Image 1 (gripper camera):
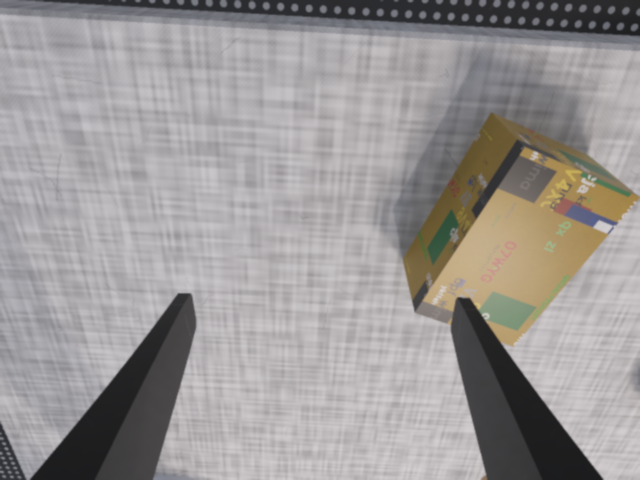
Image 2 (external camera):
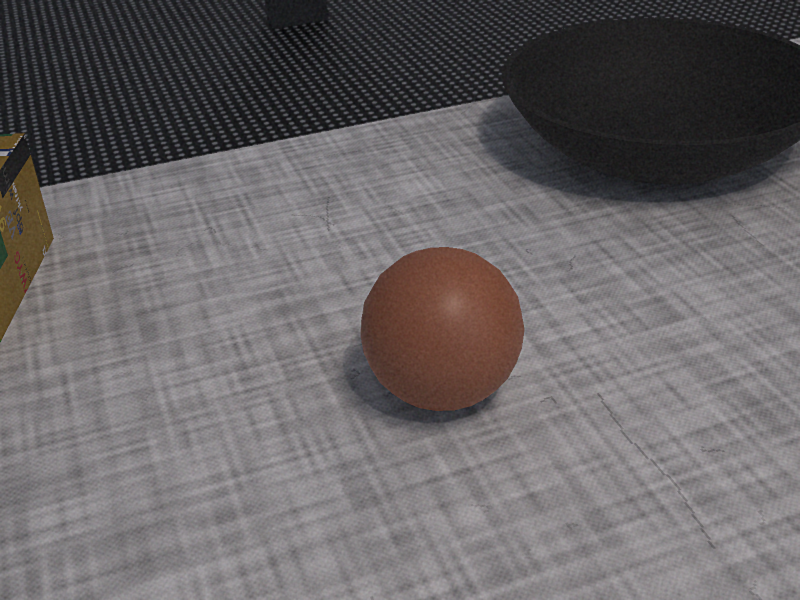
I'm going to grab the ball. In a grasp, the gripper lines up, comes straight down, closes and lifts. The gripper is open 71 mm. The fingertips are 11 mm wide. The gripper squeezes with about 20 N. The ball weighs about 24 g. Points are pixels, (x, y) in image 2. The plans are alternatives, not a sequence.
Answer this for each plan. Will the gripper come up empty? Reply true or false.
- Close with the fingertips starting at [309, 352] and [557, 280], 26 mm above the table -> false
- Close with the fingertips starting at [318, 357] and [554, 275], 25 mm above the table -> false
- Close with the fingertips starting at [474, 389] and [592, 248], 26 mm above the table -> true
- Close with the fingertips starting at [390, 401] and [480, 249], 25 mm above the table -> false
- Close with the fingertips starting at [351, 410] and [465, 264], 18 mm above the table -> false
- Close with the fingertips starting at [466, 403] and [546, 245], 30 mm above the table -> true
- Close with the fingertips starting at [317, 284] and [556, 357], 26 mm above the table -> false
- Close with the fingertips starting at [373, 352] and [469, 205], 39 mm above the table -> true
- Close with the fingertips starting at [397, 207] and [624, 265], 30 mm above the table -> true
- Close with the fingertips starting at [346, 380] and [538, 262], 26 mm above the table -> false
